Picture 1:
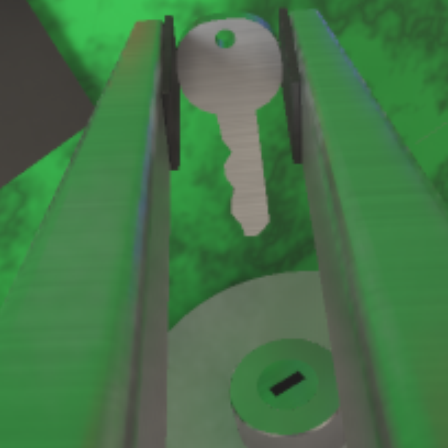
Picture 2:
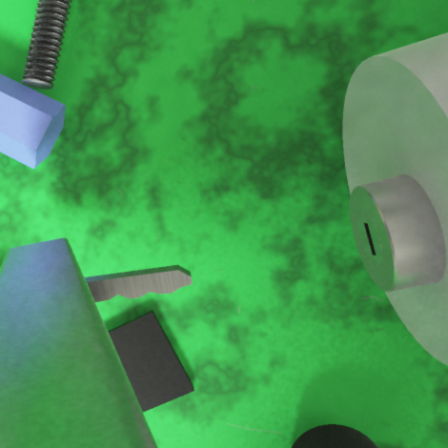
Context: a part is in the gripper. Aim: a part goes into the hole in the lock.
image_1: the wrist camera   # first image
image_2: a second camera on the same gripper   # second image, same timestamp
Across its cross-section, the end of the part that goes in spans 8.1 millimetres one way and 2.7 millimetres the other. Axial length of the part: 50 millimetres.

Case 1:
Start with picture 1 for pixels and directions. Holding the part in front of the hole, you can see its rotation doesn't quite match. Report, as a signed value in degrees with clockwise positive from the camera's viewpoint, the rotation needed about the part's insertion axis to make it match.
-29 degrees
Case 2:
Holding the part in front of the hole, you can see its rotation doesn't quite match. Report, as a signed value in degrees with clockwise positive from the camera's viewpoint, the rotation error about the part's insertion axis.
+29 degrees
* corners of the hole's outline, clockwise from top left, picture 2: [364, 223], [367, 223], [376, 255], [372, 254]
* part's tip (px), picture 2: [191, 277]
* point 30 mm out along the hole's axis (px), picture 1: [264, 286]
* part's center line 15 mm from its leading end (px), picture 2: [136, 284]
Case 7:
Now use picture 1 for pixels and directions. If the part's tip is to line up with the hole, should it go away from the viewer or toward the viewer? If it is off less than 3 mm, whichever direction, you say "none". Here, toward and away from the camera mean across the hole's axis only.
none
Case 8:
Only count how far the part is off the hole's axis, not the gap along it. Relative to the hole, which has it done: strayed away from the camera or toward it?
away
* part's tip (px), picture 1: [251, 231]
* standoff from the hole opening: 43.9 mm
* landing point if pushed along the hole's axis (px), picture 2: [367, 236]
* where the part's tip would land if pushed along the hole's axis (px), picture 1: [286, 378]
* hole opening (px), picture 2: [370, 239]
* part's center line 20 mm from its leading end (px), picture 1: [240, 150]
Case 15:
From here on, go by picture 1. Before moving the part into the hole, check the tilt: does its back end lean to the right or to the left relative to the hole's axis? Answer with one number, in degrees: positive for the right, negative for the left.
+5
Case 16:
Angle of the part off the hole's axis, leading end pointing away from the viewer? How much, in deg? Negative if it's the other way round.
-4
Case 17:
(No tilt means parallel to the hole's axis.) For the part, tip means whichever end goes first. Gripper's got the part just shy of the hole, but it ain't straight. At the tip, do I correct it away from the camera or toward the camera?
Away
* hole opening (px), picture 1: [287, 383]
